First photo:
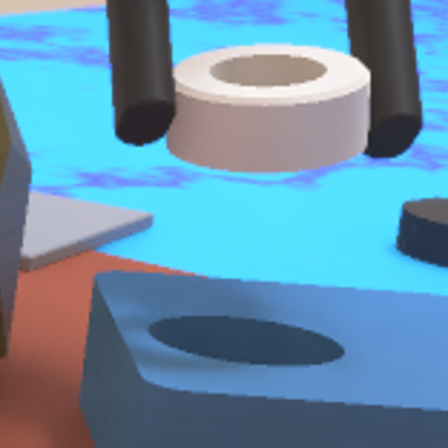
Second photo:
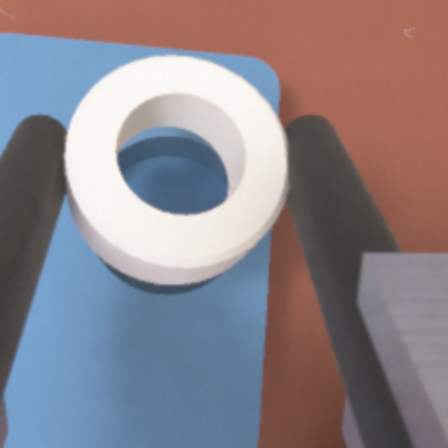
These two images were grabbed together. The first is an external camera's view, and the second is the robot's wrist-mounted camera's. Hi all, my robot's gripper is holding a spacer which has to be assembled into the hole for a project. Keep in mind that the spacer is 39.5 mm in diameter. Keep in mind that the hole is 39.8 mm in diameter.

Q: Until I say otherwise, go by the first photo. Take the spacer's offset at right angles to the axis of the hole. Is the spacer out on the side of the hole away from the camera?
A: Yes
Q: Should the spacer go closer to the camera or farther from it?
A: Closer
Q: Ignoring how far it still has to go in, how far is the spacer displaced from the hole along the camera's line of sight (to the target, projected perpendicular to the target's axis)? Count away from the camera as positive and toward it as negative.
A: +1.8 mm
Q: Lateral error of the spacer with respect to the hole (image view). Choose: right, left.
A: Left
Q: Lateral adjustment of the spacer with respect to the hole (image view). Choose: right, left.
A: Right
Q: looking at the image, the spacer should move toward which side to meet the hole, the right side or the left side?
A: the right side
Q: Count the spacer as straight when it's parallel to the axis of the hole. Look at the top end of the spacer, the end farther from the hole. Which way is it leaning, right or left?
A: Left
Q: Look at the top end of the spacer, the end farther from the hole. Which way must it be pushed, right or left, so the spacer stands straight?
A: Right
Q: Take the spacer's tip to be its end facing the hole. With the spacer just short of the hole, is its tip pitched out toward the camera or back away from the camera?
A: Back away from the camera
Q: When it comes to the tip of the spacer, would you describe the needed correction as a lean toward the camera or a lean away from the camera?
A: Toward
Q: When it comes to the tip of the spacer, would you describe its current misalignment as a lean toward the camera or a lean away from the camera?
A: Away
